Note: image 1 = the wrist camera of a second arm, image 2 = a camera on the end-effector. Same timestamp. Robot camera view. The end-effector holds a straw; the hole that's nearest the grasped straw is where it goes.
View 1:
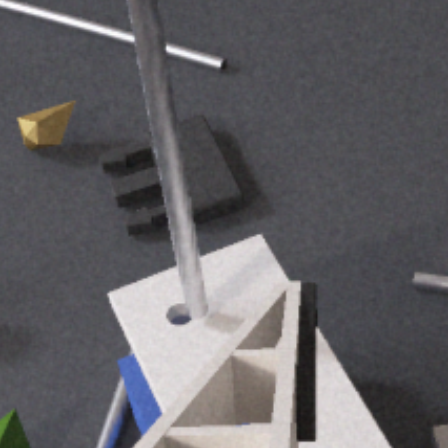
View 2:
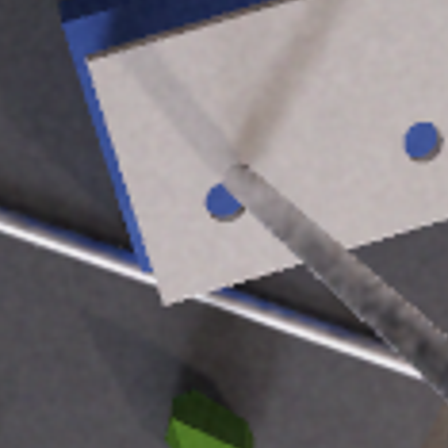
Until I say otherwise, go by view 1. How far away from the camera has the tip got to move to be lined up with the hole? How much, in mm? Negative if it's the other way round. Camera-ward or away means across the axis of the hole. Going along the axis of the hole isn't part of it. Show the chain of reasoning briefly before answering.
View 1: tip at (197, 309), hole at (180, 314)
View 2: tip at (239, 179), hole at (225, 202)
Let g be the gap along the axis, d the offset away from view 1's camera, and s the offset to the right in view 1
s ≈ 4.1 mm
In view 1 it looks 0.3 mm out along the axis: 0.61 g + 0.8 d - 0.01 s = 0.3
In view 2 it looks 3.4 mm across the axis (right is positive): -0.92 d + 0.39 s = 3.4
Solving: g = 3.1 mm, d = -2.0 mm
Answer: 2.0

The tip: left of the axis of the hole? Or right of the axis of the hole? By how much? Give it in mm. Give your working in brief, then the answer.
Tip at (197, 309), hole at (180, 314)
Gap along the axis ≈ 3.1 mm
Pushed straight in, it lands at (198, 317)
Its miss has a component of 17.8 px right
Scale that way ≈ 4.38 px/mm
Offset = 17.8 / 4.38 = 4.1 mm
Answer: right, 4.1 mm

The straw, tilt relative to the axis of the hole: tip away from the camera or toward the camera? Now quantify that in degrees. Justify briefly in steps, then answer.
If it were straight, the straw would be seen about 37° from end-on
It's seen about 31° from end-on
Its back end leans 37 - 31 = 6° toward the camera, so its tip points away from the camera
Answer: away, 6°
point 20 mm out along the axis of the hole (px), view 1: (168, 259)
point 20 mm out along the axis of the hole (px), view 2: (241, 232)
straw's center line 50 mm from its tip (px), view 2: (326, 258)
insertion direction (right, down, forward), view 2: [-0.16, -0.36, 0.92]
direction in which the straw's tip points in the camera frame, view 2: [-0.26, -0.35, 0.90]
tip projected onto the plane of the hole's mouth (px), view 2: (236, 175)

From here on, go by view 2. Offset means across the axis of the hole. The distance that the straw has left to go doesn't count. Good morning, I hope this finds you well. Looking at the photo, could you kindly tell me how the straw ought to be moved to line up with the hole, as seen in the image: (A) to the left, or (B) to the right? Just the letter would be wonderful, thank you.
A

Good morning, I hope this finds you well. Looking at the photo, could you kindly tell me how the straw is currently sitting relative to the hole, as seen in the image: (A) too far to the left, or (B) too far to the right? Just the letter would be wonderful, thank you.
B
